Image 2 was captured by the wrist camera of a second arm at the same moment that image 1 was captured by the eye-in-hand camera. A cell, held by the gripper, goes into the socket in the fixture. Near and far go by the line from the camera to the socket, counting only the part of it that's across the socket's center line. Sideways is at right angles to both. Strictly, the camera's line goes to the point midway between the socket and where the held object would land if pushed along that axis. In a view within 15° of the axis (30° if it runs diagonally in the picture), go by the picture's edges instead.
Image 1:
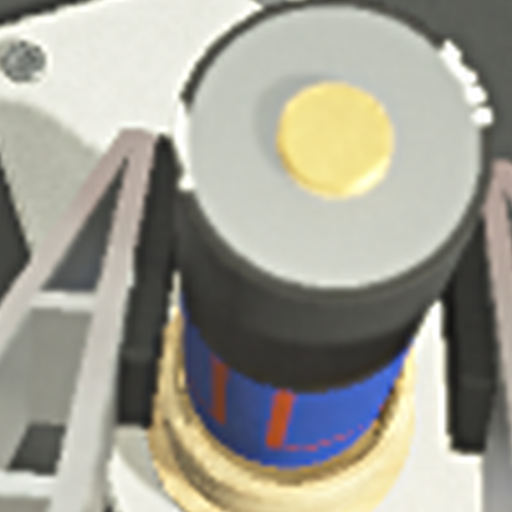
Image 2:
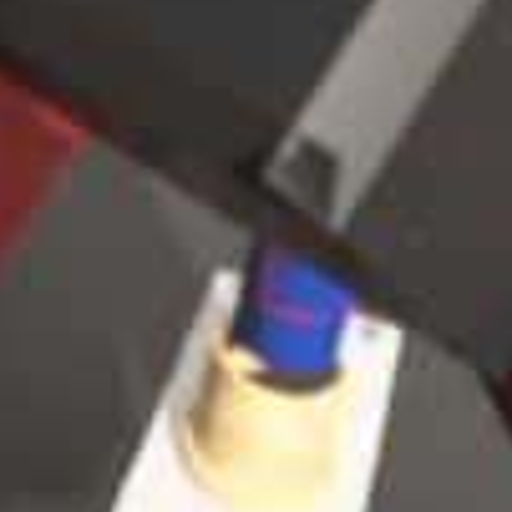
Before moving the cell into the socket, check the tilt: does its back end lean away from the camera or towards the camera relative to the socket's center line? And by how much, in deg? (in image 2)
0°
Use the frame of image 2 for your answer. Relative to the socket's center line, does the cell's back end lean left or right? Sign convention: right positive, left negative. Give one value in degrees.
0
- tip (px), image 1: (286, 365)
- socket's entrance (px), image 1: (288, 370)
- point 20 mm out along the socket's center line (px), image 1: (298, 322)
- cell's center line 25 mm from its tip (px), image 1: (300, 303)
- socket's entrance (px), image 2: (282, 352)
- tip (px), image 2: (283, 336)
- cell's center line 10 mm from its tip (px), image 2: (296, 290)
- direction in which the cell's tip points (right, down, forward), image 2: [-0.09, 0.87, 0.48]
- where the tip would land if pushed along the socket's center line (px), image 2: (279, 351)
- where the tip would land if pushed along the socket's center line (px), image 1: (285, 373)
